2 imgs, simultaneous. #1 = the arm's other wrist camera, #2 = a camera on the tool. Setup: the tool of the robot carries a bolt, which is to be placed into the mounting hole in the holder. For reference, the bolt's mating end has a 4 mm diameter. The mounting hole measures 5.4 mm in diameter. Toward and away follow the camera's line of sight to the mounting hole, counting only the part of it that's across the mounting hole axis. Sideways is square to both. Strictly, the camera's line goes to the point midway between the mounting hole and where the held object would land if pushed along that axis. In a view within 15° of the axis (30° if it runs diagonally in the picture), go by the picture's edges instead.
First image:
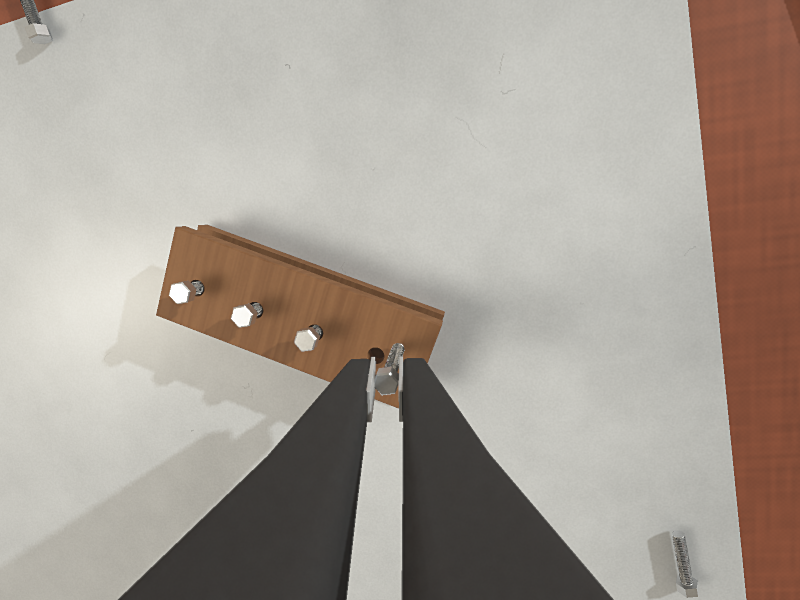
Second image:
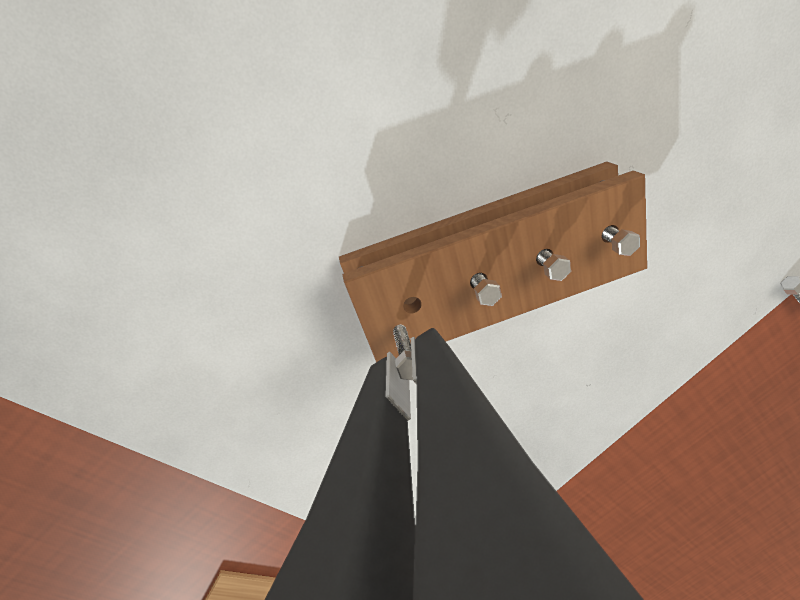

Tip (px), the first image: [398, 348]
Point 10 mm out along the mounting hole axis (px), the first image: [369, 366]
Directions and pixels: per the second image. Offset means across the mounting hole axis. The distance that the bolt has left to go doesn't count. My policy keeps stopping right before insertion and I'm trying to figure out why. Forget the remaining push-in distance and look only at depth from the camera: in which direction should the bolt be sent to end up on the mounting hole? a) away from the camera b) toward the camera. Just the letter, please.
b
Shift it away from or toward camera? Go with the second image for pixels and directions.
Toward
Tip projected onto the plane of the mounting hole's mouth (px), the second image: [398, 327]
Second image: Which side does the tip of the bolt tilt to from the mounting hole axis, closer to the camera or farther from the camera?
Farther
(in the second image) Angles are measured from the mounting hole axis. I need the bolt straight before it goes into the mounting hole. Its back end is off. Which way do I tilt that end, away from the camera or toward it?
Away from the camera.
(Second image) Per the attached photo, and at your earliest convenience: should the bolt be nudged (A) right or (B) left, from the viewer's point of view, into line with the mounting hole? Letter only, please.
A
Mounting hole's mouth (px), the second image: [412, 305]
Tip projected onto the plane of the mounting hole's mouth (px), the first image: [399, 346]
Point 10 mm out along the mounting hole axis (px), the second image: [420, 322]
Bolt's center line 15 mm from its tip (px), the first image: [390, 371]
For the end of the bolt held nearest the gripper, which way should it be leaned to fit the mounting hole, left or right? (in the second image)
right
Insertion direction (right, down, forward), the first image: [0.14, -0.19, 0.97]
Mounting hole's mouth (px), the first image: [375, 355]
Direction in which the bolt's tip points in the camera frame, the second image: [-0.12, -0.37, 0.92]
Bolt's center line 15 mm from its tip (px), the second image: [406, 355]
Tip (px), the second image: [399, 330]
